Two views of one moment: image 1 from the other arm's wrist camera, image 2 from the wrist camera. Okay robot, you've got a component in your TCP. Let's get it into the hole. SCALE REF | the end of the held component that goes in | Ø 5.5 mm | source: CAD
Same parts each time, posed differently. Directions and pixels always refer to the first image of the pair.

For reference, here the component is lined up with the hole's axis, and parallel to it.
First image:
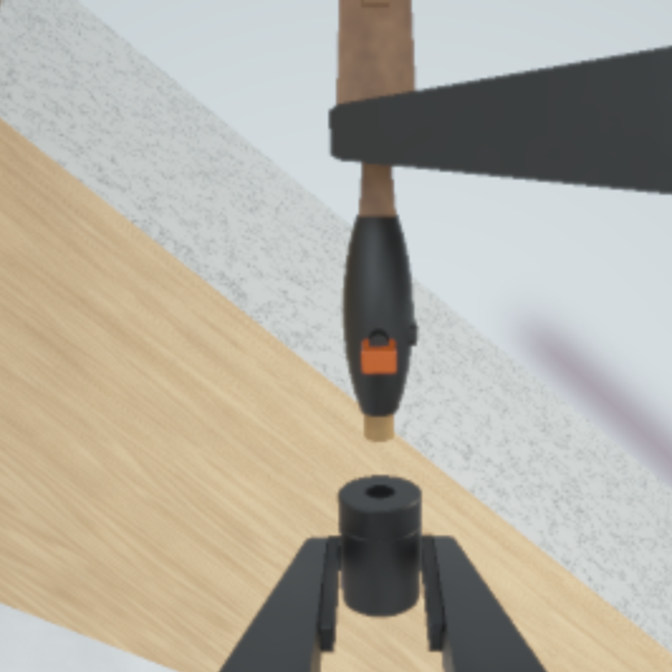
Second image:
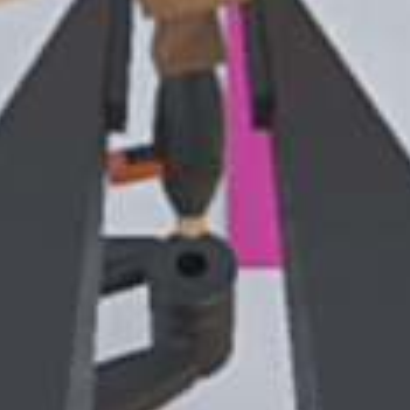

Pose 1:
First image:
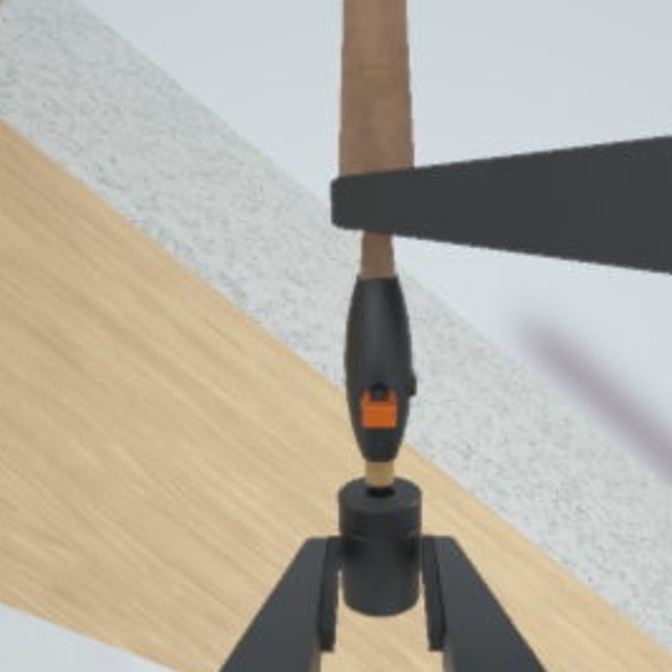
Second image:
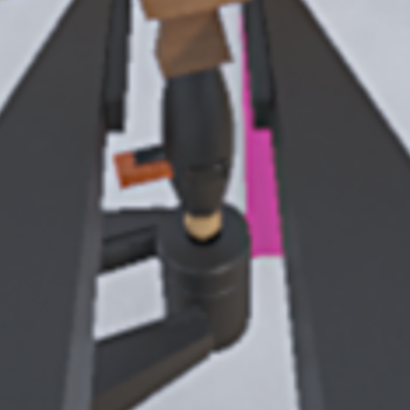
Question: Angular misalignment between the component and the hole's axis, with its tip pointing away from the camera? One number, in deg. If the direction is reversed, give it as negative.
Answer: 0
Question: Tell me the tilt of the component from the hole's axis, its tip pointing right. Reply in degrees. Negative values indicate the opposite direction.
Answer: 0
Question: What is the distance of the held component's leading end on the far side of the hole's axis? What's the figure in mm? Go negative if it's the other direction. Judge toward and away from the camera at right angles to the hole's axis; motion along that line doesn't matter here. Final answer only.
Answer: 0.0
